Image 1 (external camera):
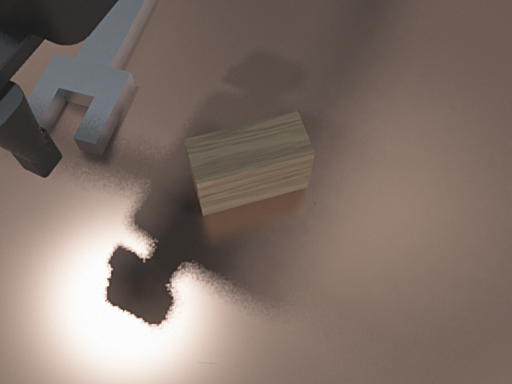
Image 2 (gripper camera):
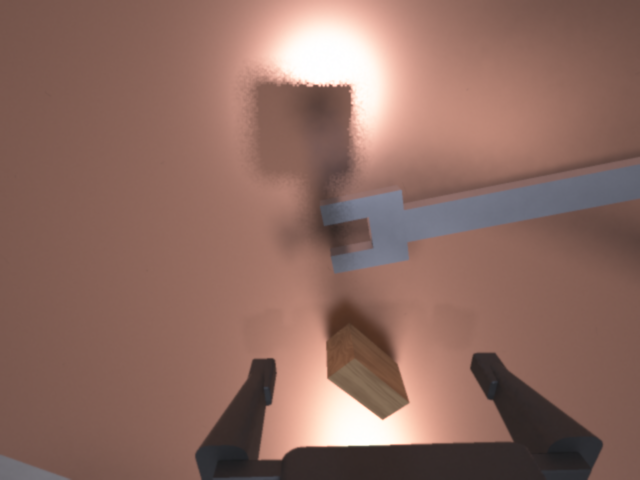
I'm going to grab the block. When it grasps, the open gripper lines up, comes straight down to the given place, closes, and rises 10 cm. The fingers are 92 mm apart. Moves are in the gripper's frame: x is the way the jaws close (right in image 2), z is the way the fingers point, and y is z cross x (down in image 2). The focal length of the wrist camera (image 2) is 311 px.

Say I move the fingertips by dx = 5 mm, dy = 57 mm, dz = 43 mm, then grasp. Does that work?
Yes.

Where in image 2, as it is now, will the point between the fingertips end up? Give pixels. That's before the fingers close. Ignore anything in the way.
(368, 380)

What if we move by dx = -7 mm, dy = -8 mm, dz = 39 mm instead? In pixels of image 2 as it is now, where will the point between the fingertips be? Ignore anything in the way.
(350, 302)

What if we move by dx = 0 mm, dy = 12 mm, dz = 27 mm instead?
(364, 343)
